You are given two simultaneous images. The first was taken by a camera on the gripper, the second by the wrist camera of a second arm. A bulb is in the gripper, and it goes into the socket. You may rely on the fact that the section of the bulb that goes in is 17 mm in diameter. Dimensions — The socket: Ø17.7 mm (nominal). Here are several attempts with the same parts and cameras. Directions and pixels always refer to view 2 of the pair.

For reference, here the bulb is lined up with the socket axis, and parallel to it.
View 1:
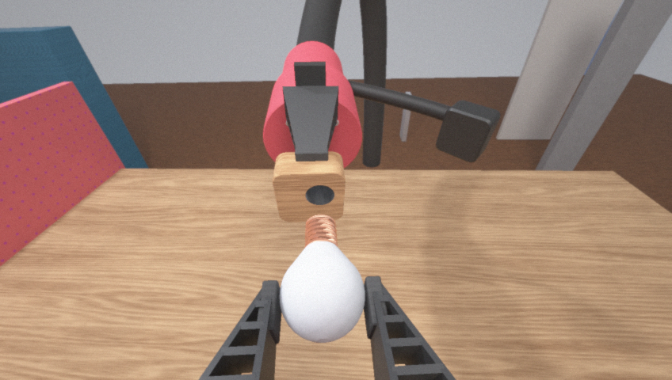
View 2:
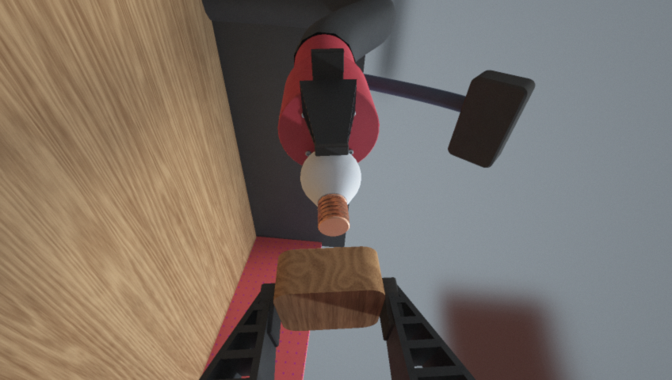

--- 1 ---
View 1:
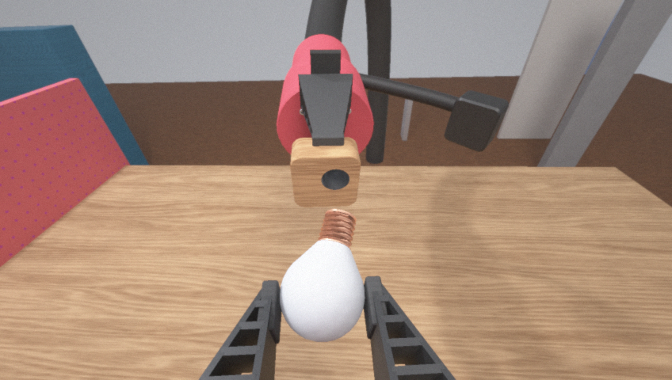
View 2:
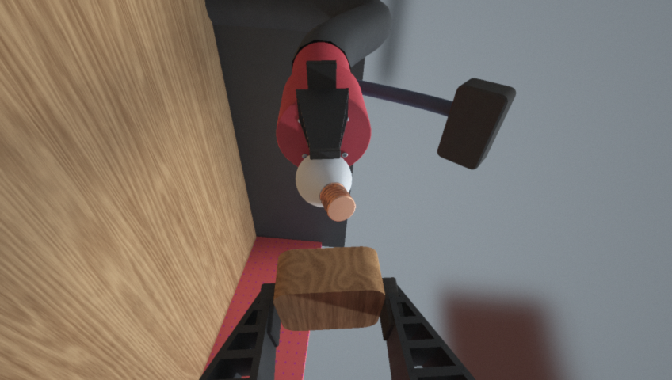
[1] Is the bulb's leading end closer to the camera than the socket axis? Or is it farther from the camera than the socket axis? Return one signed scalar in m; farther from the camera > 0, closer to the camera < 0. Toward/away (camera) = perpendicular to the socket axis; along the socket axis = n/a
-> -0.001

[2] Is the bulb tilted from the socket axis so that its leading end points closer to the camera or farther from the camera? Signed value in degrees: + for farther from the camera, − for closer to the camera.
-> -16

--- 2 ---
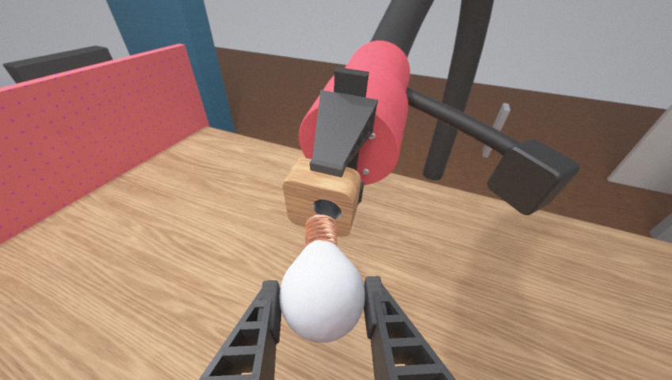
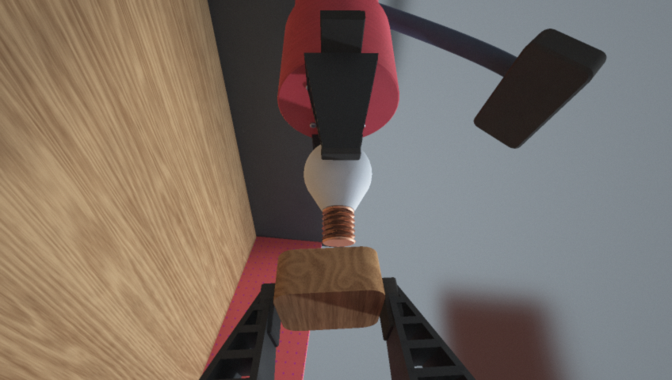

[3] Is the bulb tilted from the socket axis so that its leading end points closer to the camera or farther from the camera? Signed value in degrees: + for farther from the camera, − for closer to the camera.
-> 20

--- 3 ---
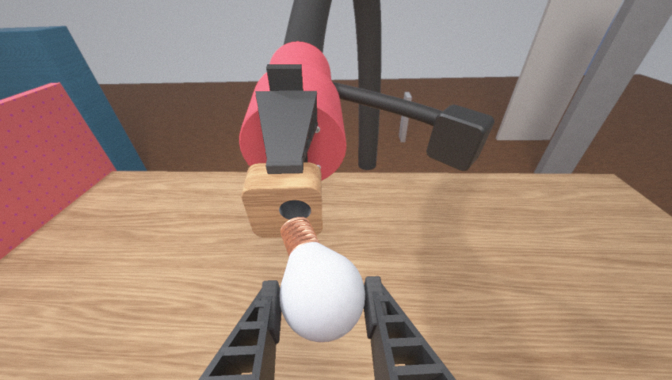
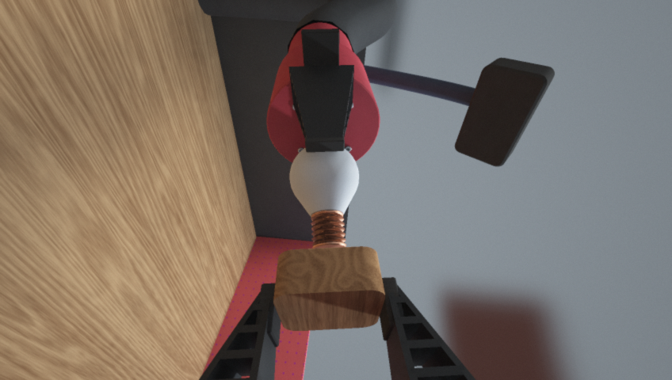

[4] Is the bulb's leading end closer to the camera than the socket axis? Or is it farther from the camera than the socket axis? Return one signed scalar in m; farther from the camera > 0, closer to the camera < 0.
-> 0.000

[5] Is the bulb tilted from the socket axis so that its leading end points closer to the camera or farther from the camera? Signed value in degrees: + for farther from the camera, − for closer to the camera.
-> 21

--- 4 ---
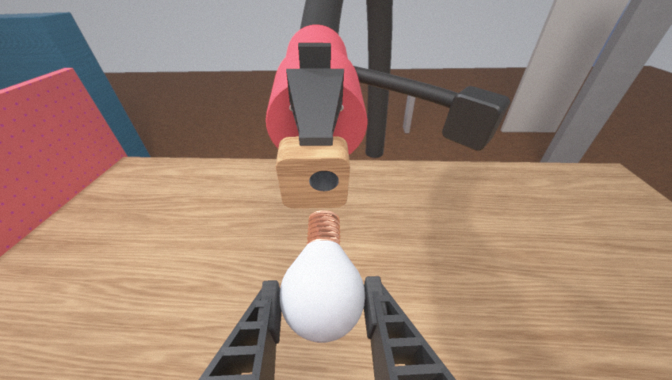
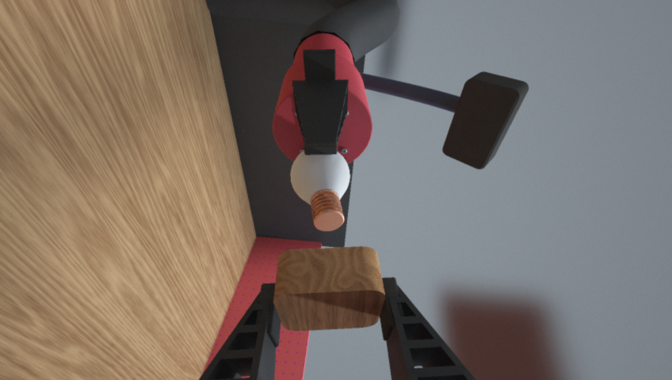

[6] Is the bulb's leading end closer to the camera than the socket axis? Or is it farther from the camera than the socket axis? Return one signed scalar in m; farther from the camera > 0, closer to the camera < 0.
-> 0.000

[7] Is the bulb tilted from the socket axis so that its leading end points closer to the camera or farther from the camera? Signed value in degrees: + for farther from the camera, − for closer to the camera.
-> -2
